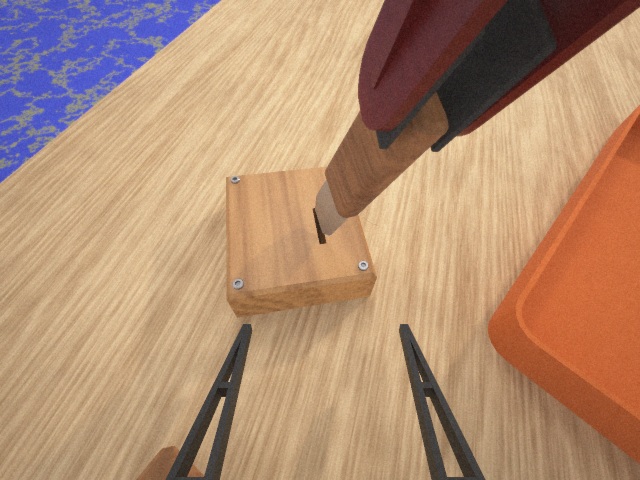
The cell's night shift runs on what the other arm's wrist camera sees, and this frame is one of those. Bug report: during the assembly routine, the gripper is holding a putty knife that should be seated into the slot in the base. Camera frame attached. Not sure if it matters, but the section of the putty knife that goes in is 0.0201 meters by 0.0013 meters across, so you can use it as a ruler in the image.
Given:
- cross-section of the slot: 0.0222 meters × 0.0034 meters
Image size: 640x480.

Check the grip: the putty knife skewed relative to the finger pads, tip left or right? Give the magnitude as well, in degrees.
0°
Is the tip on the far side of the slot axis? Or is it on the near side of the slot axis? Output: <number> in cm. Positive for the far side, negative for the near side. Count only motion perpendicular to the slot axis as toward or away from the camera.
0.03
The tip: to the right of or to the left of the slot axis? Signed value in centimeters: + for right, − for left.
-0.01
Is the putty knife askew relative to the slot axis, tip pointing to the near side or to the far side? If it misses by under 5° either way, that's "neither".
far side
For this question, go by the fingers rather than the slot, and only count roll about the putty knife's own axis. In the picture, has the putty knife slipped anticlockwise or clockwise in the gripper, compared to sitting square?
anticlockwise
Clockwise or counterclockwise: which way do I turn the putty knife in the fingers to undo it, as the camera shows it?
clockwise
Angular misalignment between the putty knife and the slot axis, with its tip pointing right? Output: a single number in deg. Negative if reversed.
-15
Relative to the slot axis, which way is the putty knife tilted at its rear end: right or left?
right
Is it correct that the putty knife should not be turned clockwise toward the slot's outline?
No
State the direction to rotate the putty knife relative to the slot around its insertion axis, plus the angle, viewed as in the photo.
clockwise, 10°
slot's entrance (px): (319, 225)
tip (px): (319, 220)
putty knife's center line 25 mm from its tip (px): (335, 200)
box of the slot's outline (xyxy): [312, 207, 326, 244]
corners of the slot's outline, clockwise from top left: (312, 208), (318, 207), (326, 243), (319, 244)
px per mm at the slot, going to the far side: 1.6
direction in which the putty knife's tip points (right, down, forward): [-0.29, 0.28, 0.92]
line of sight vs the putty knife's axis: 26°
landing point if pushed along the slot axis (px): (319, 224)
